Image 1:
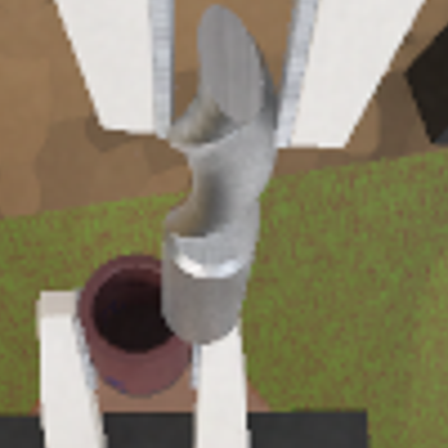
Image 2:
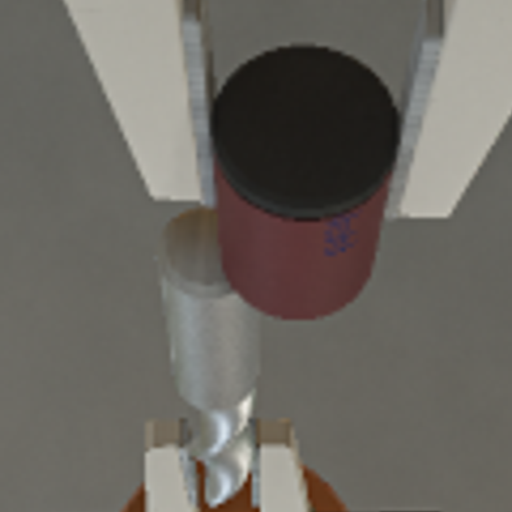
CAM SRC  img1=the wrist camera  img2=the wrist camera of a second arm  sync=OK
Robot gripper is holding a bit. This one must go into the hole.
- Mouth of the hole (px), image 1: (136, 308)
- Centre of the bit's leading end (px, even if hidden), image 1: (201, 309)
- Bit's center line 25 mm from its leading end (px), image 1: (207, 261)
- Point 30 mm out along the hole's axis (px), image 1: (129, 247)
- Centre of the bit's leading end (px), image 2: (208, 247)
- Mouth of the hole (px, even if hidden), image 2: (297, 248)
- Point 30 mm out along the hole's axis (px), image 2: (290, 352)
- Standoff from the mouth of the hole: 1 mm
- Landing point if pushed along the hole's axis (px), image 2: (208, 244)
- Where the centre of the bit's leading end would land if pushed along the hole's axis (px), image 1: (201, 310)

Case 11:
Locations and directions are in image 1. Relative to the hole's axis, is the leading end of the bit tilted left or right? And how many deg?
Left, 0.5 deg

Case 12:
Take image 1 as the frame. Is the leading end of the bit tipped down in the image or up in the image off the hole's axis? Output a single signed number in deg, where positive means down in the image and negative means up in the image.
-0.5

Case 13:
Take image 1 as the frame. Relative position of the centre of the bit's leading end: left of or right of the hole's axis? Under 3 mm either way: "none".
Right

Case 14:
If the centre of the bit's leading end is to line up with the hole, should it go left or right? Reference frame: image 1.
Left
